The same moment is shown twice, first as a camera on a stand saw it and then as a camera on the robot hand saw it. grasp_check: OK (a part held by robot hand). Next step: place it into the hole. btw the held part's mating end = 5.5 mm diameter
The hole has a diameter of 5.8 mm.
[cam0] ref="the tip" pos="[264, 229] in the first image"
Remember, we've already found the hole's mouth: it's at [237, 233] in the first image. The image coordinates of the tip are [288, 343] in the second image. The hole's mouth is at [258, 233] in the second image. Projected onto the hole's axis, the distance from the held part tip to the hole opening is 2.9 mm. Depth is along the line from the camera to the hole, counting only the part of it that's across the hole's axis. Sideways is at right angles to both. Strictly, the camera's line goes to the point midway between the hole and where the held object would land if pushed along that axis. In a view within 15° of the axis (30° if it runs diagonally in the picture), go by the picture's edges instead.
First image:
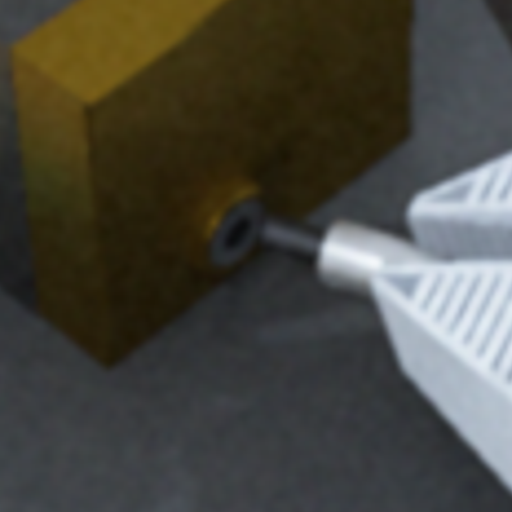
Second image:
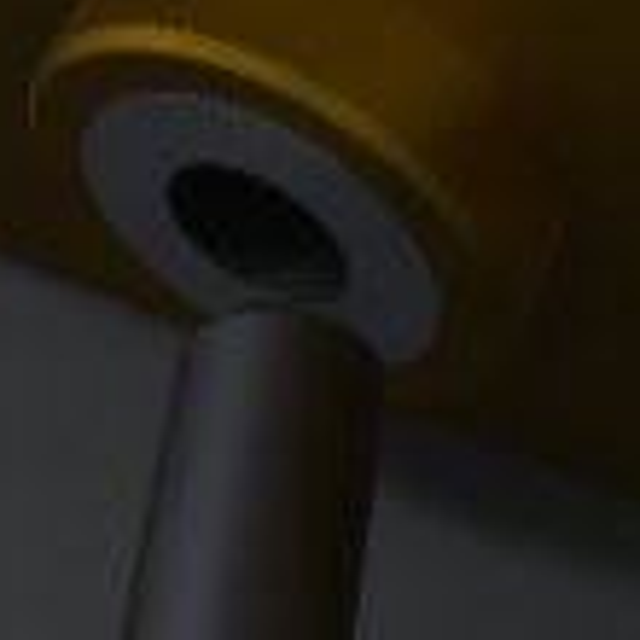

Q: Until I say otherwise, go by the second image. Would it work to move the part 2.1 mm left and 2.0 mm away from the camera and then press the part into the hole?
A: Not yet. Swing the part's tail end 17.7° left and 8.7° away from the camera, pivoting on its tip. Then make that move, and slide it straight in.
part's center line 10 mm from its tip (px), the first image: [326, 249]
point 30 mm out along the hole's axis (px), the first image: [388, 342]
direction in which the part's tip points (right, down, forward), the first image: [-0.86, -0.22, 0.47]
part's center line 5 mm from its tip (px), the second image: [253, 543]
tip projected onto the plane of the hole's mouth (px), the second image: [342, 242]
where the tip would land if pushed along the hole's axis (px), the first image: [250, 218]
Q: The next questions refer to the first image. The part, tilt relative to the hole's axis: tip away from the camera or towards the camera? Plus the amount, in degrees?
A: 9.9° towards
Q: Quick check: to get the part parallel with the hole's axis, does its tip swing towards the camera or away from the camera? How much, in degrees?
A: 9.9° away
